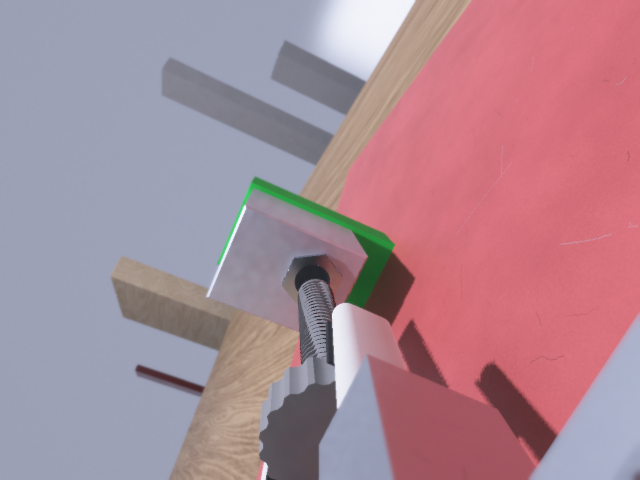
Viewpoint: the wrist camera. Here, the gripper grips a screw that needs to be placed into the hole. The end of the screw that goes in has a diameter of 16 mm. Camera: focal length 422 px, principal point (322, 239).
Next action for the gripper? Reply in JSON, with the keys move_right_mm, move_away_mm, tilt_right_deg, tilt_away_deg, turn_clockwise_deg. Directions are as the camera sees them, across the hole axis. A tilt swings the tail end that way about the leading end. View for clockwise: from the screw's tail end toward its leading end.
{"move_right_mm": -0.4, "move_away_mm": 0.7, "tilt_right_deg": 1, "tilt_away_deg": -3, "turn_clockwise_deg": 0}
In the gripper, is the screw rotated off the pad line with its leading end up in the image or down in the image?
up
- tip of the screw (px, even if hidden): (315, 294)
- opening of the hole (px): (312, 281)
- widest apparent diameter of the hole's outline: 36 px
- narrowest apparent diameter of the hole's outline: 33 px
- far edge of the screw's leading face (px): (317, 309)
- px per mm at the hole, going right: 2.1
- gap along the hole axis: 18.0 mm
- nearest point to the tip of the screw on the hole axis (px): (314, 296)
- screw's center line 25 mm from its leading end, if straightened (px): (319, 319)
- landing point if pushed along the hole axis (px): (312, 280)
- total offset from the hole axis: 0.8 mm
